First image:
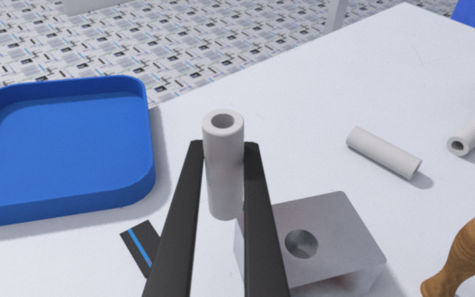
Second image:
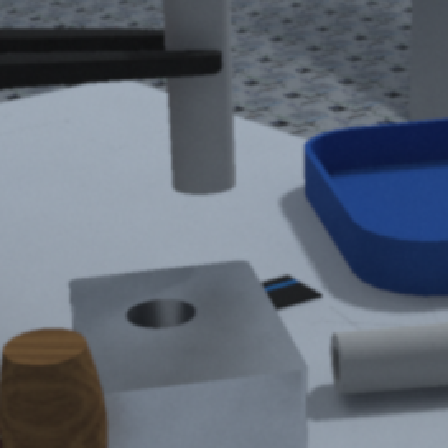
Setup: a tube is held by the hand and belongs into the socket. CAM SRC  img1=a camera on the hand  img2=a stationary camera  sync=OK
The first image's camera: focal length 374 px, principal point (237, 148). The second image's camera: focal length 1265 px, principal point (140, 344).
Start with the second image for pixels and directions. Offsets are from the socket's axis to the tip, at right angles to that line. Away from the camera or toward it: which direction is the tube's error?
Away from the camera.
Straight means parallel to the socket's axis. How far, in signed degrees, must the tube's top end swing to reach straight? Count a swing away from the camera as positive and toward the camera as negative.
-3°
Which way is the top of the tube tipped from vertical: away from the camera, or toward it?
away
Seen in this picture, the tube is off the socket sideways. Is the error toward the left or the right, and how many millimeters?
Toward the right, 13.1 mm
